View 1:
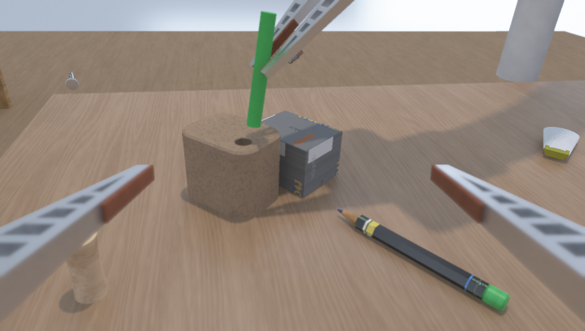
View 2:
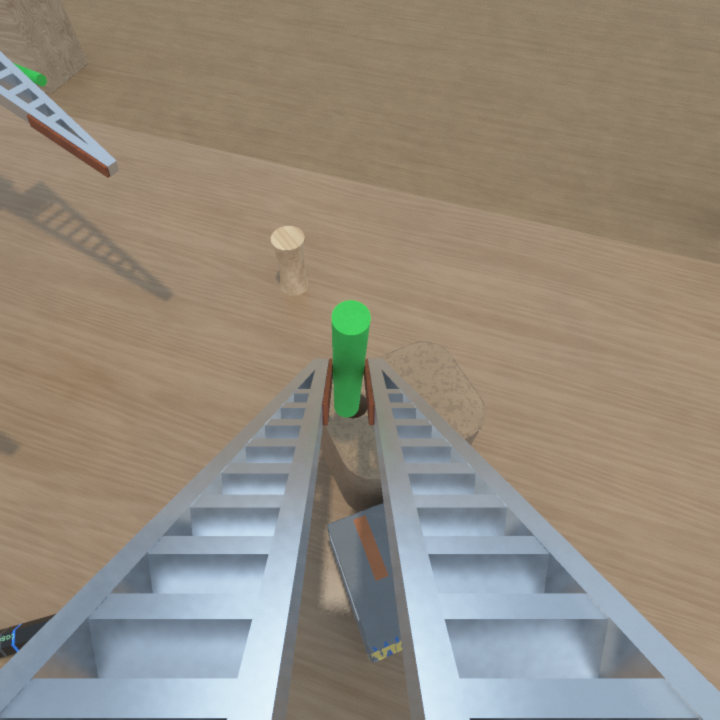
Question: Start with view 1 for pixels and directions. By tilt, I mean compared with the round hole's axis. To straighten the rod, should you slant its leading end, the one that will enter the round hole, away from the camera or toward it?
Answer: away

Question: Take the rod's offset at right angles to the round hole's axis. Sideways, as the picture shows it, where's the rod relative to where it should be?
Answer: Too far right

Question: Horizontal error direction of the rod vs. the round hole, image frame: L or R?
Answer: R

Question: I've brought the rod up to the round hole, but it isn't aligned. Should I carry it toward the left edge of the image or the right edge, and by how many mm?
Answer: The left edge, 6.0 mm

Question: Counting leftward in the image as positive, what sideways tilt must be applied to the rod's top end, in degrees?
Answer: 7.6°

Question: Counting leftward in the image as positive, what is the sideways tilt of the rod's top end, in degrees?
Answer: -7.6°
